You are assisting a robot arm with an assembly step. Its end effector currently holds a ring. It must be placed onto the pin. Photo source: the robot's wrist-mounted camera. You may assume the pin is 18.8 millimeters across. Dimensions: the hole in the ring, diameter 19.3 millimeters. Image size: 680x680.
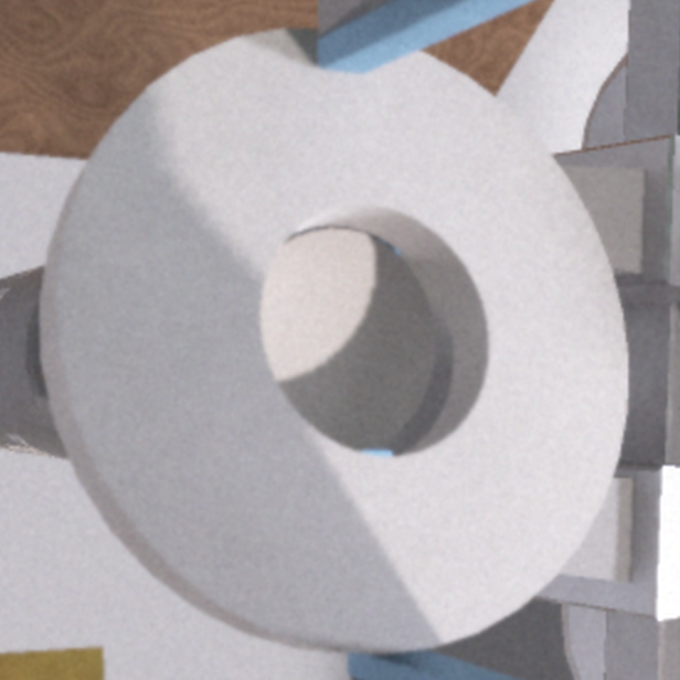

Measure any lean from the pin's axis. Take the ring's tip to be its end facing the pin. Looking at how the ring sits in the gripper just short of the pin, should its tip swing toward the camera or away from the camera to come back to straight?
Its tip should swing 2° toward the camera.
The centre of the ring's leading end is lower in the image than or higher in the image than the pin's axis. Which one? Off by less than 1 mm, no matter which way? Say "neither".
neither
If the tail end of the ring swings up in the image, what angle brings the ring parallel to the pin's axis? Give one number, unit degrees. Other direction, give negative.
-10
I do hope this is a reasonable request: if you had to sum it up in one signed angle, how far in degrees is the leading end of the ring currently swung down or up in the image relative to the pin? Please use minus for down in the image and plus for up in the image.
-10°
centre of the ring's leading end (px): (349, 344)
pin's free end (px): (342, 341)
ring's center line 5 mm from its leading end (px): (378, 330)
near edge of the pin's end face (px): (238, 348)
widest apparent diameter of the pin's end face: 226 px
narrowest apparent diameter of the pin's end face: 196 px
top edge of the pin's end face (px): (333, 228)
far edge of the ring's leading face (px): (582, 325)
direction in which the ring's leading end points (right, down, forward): [-0.50, 0.17, 0.85]
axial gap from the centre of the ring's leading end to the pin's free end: 4.5 mm
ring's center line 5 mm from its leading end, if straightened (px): (382, 341)
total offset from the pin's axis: 2.0 mm
